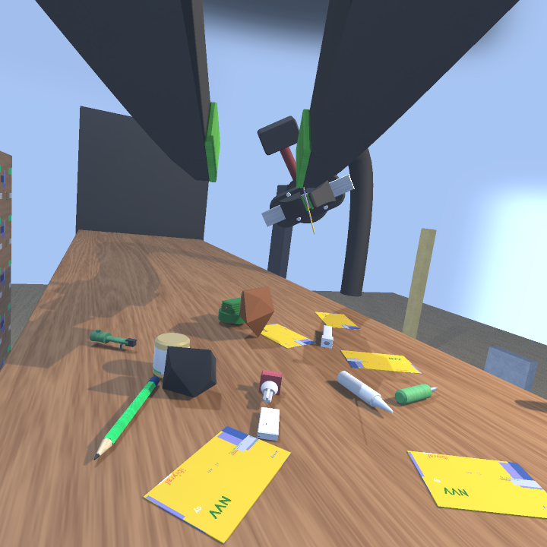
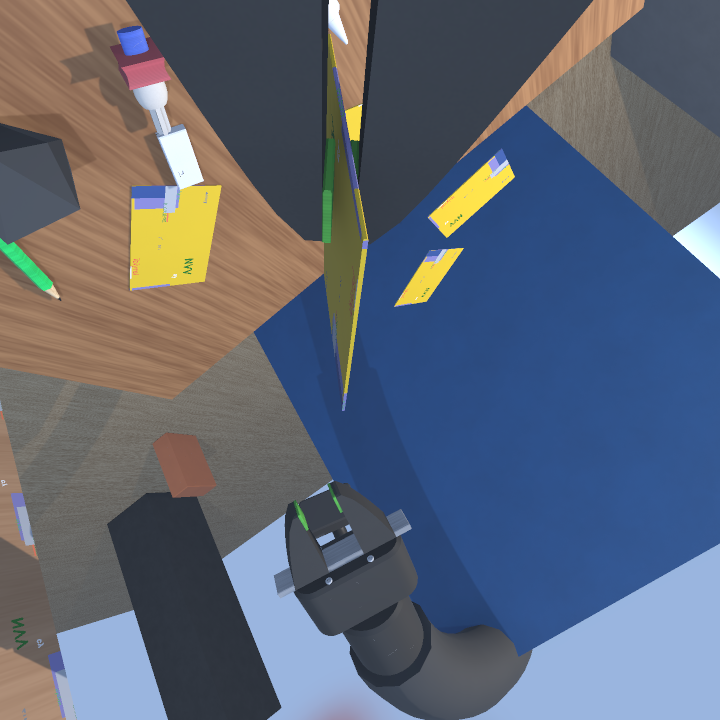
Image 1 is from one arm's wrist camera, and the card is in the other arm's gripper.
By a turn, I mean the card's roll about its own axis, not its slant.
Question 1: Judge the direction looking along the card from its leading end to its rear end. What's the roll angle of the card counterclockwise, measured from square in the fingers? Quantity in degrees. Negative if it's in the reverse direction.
-9

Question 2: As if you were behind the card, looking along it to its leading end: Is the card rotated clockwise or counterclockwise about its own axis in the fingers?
counterclockwise

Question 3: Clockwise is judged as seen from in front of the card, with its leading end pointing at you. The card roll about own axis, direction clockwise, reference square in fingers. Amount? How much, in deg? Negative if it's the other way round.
9

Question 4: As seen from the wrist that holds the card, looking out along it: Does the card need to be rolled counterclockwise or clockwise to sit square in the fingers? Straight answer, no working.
clockwise

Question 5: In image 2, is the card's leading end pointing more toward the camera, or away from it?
away
